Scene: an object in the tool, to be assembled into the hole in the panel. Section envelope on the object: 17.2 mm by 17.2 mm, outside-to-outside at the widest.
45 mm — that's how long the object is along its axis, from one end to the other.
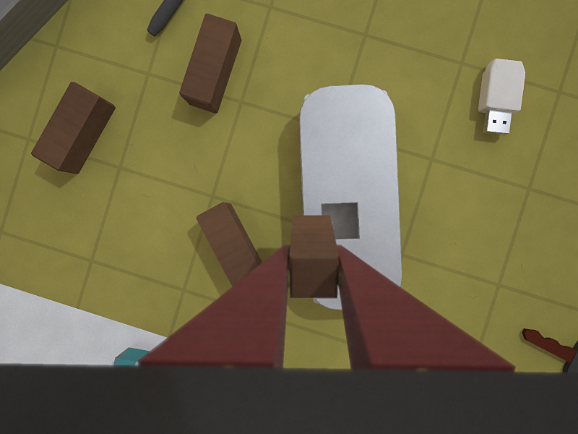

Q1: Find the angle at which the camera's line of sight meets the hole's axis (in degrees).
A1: 7
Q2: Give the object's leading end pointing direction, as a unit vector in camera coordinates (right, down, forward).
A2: [0.04, -0.32, 0.95]
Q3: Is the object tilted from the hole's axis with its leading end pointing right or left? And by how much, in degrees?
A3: 1 degree right
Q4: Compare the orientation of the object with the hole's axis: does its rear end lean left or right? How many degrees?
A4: 1 degree left
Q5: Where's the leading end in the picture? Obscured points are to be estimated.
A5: [311, 231]
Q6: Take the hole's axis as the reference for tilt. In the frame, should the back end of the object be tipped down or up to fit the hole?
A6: up
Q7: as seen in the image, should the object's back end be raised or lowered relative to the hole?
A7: it should be raised.
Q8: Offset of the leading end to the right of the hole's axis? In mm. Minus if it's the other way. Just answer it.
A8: -15
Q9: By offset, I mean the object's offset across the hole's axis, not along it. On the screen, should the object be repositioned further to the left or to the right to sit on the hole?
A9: It should be repositioned further to the right.
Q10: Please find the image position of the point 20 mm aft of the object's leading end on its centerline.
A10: [312, 249]
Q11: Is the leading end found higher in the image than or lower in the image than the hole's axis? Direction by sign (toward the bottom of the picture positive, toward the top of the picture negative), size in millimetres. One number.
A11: 5
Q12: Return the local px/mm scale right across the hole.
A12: 2.0
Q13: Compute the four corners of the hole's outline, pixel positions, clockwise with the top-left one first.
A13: [321, 204], [357, 202], [359, 238], [323, 240]
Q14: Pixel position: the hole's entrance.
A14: [340, 221]
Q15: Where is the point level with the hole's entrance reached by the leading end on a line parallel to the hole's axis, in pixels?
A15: [310, 230]
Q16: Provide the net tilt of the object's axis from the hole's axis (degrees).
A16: 19
